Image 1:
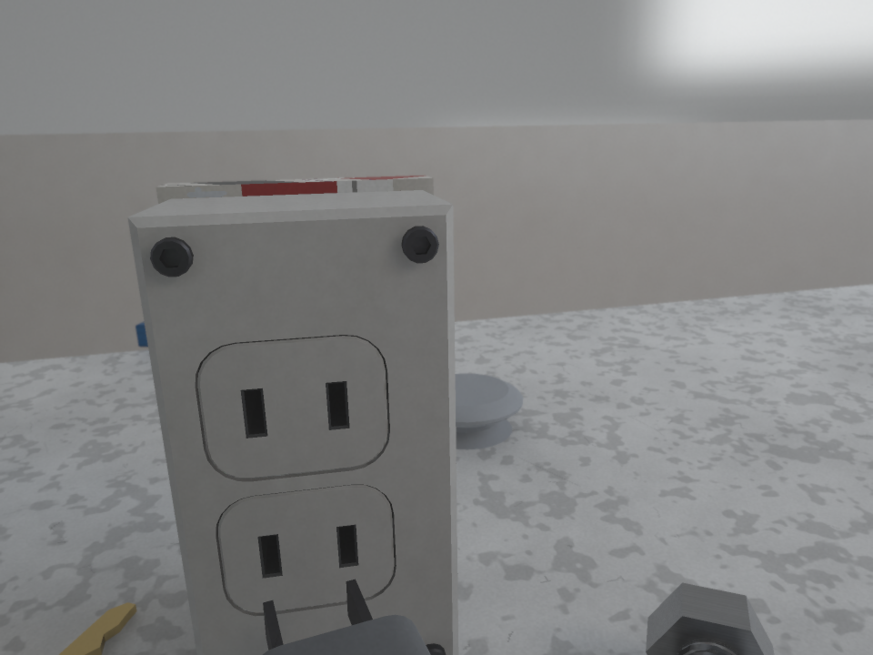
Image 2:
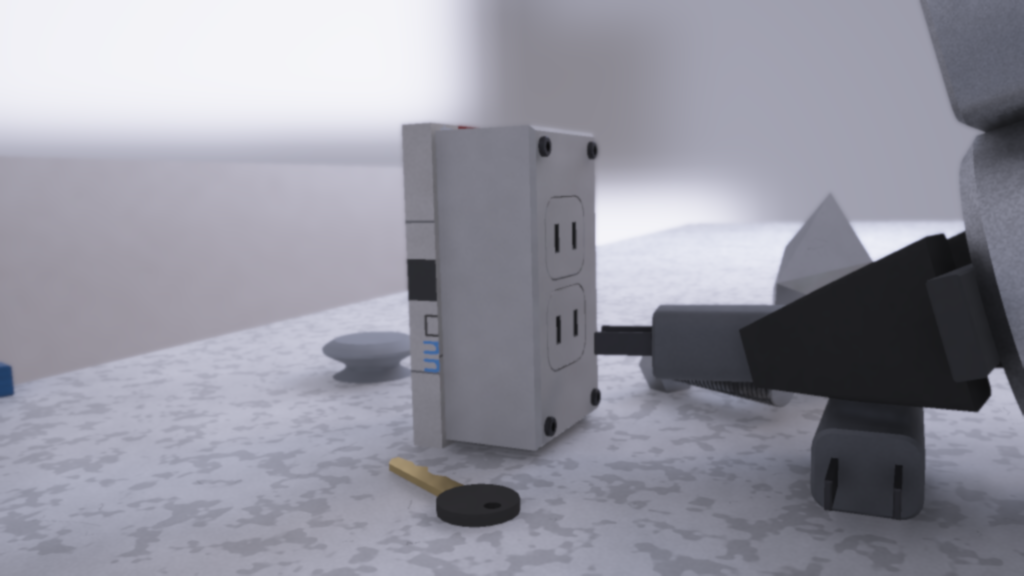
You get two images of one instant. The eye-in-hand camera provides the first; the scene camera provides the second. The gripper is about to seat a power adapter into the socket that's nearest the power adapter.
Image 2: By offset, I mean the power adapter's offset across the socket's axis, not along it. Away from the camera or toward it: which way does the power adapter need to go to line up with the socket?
toward

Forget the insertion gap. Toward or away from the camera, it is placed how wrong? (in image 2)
Too far away from the camera

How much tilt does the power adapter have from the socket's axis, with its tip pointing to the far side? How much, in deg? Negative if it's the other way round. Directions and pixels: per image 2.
-11

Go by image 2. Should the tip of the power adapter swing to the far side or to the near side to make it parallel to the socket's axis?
Far side

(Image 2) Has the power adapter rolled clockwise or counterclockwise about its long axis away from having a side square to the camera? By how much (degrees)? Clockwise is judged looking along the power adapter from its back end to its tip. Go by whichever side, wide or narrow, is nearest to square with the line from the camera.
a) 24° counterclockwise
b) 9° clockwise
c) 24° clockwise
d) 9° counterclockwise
d

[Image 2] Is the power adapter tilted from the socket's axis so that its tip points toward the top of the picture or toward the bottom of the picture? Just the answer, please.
Down

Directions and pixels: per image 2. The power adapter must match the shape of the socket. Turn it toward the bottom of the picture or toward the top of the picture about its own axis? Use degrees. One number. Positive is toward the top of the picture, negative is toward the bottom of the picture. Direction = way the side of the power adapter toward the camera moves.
-1
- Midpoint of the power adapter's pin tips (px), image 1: [311, 606]
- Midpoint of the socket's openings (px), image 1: [309, 551]
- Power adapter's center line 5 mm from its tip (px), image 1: [317, 628]
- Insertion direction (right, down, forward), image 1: [-0.18, -0.28, 0.94]
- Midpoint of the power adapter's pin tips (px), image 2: [597, 339]
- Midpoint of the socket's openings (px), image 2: [567, 326]
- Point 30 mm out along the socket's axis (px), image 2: [669, 332]
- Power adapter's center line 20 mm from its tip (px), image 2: [669, 340]
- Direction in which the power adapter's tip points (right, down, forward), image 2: [-0.96, 0.00, 0.27]
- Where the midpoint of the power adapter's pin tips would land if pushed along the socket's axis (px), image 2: [567, 337]
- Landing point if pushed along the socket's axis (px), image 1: [311, 568]

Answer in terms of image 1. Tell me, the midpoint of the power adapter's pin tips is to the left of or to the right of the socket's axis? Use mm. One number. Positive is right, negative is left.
0
